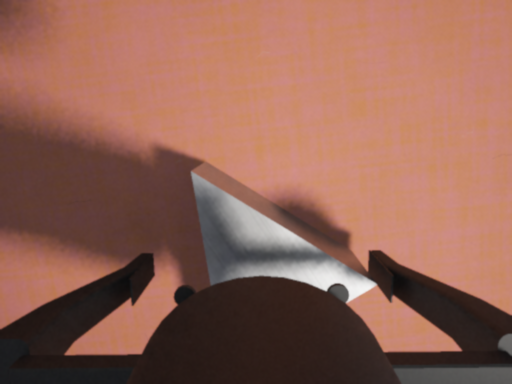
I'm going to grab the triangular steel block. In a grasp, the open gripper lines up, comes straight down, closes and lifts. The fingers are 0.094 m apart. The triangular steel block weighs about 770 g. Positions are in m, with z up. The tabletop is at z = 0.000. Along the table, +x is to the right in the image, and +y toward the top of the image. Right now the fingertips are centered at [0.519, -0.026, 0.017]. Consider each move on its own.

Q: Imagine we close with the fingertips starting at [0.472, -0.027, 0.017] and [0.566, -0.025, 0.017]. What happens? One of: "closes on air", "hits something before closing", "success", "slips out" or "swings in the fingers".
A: success

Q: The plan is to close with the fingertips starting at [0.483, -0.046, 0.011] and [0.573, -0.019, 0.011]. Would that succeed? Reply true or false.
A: true
